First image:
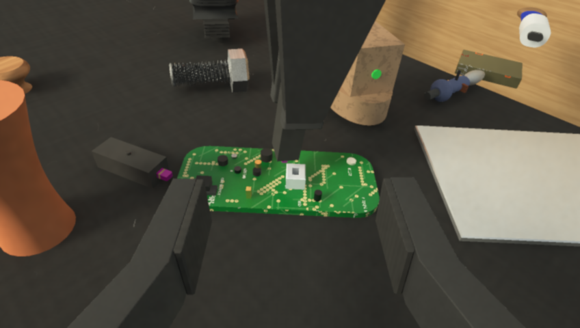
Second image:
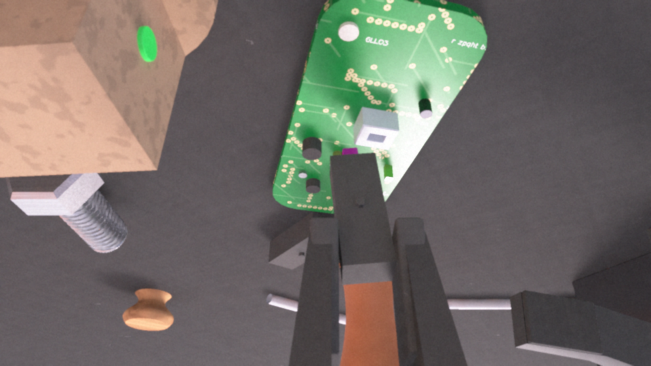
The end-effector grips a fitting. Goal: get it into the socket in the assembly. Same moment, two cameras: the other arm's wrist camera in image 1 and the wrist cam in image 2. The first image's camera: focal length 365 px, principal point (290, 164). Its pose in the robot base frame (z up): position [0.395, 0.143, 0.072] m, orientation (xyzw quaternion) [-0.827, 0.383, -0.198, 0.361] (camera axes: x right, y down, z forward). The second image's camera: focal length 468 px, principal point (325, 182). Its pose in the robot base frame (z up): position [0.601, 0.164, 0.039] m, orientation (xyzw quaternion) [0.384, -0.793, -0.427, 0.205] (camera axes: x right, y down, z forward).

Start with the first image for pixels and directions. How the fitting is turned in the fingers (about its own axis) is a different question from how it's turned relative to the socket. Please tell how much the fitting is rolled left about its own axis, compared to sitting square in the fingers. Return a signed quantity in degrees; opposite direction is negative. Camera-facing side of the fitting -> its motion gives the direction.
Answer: 0
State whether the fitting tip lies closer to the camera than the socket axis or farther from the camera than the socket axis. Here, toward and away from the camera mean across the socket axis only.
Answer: Farther
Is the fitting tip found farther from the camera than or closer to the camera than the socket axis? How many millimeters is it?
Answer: 6 mm farther
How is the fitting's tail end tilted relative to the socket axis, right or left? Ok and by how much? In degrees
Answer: 5 deg right
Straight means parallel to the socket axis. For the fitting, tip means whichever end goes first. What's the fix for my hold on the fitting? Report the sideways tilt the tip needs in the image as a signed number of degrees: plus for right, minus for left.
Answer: 5°
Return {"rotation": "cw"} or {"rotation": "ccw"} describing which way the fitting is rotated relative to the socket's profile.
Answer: {"rotation": "ccw"}
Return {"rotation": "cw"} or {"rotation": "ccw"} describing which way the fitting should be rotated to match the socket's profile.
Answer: {"rotation": "cw"}
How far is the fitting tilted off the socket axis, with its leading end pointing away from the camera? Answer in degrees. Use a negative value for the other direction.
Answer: 4
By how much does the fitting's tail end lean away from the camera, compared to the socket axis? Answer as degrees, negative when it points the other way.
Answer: -4
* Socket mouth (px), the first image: (296, 170)
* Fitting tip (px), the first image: (283, 160)
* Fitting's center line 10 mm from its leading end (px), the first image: (286, 145)
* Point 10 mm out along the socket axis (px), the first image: (297, 155)
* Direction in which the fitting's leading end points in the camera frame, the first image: [-0.14, 0.70, 0.70]
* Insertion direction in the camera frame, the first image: [-0.05, 0.75, 0.66]
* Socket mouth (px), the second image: (376, 138)
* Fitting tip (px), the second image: (349, 150)
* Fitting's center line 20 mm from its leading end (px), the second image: (357, 203)
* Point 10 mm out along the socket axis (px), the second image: (378, 165)
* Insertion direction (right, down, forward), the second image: [0.00, -0.83, 0.55]
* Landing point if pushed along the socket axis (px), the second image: (349, 147)
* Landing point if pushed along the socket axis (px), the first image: (283, 161)
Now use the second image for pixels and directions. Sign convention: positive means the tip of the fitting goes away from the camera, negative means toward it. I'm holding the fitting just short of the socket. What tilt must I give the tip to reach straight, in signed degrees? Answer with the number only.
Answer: -4
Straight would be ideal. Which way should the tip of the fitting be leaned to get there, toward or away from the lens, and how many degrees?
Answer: Toward the lens, 4°
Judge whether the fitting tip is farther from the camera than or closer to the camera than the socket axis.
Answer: Farther
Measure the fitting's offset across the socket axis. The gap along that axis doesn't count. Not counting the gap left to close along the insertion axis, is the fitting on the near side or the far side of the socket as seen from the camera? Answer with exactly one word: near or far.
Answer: far
